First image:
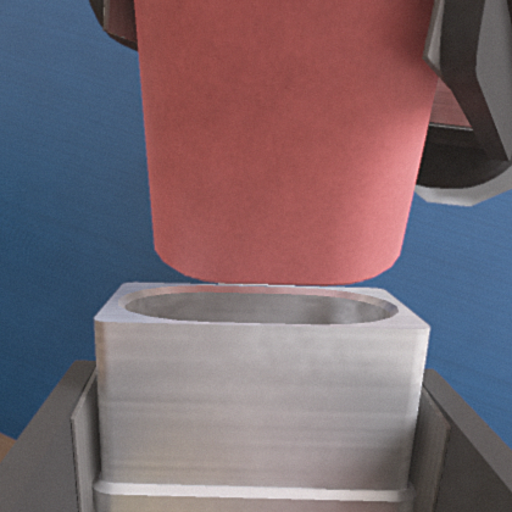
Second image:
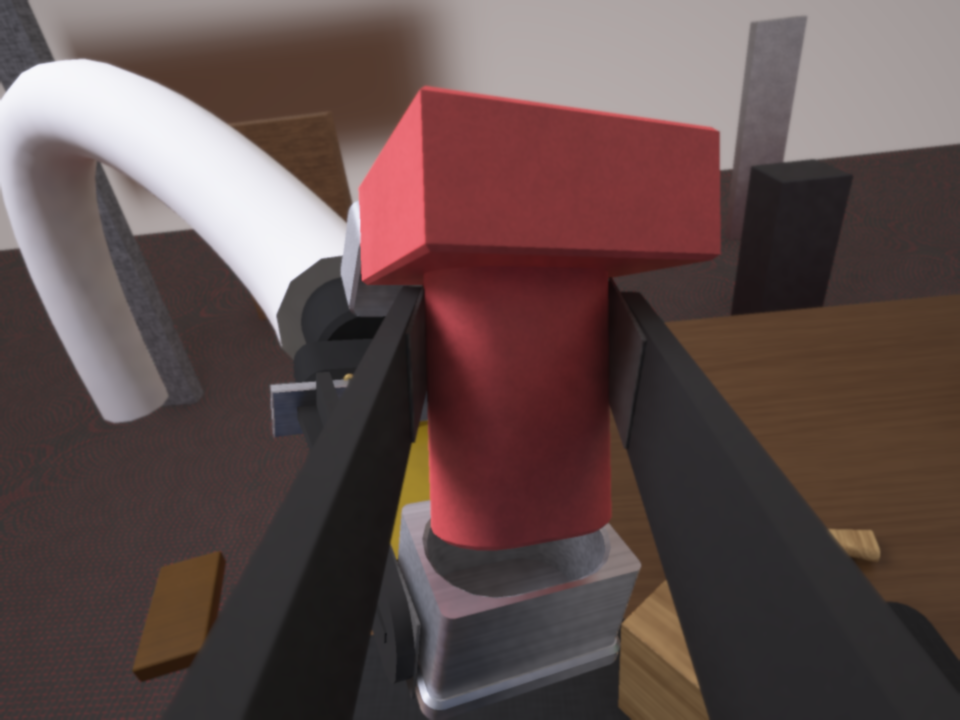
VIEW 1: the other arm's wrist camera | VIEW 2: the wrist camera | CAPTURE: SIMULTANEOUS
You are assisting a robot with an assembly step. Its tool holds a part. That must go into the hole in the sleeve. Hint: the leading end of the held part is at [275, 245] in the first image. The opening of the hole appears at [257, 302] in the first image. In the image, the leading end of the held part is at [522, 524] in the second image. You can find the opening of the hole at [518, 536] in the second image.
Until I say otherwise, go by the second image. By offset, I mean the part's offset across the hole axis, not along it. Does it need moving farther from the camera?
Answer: Yes.
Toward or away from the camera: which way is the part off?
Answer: Toward the camera
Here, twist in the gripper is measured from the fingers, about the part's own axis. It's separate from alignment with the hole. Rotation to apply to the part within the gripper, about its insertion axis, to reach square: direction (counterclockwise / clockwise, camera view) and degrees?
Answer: clockwise, 23°
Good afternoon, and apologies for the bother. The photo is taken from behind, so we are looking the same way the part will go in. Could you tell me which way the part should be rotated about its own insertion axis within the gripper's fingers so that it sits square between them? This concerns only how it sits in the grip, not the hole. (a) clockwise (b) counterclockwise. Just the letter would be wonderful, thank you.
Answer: a
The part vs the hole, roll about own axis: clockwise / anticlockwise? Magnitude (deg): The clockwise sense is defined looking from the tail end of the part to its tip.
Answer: clockwise, 2°
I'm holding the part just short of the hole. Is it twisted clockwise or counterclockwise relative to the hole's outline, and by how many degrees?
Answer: Clockwise, 2 degrees.
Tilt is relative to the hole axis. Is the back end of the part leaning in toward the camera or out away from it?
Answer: away
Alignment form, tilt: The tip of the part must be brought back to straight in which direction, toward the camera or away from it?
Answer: The tip must be brought back 22° away from the camera.
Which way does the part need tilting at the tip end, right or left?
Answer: Left
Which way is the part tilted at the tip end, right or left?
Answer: Right
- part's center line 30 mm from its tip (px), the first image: [289, 33]
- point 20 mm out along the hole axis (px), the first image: [263, 165]
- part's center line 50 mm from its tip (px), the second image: [517, 284]
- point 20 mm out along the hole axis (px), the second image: [533, 464]
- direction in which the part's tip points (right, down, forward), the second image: [0.03, 1.00, 0.05]
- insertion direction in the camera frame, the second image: [-0.12, 0.89, 0.44]
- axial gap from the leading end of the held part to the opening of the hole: 8.3 mm
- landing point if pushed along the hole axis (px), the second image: [516, 553]
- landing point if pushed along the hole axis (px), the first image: [272, 297]
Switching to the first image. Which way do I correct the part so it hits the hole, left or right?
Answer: left
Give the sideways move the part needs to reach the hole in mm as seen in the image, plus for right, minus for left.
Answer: -2.4 mm
